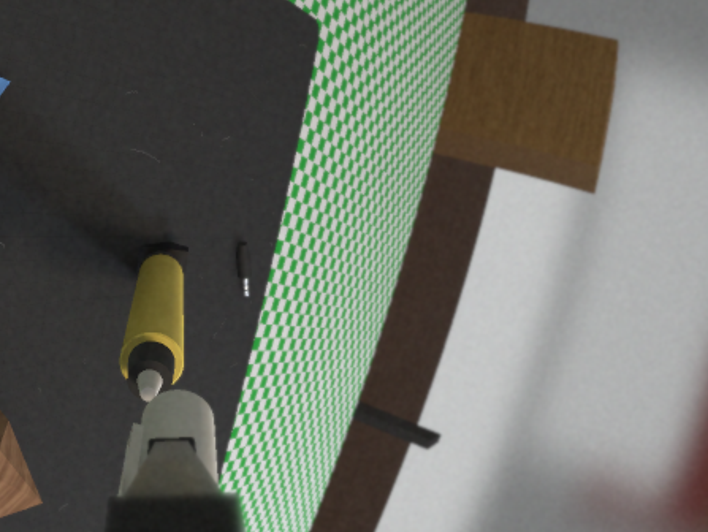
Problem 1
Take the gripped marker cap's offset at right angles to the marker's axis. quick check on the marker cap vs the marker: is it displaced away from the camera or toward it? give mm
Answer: toward the camera, 1.7 mm
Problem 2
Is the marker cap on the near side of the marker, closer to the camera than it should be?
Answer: Yes
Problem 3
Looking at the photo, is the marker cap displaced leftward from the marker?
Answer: No
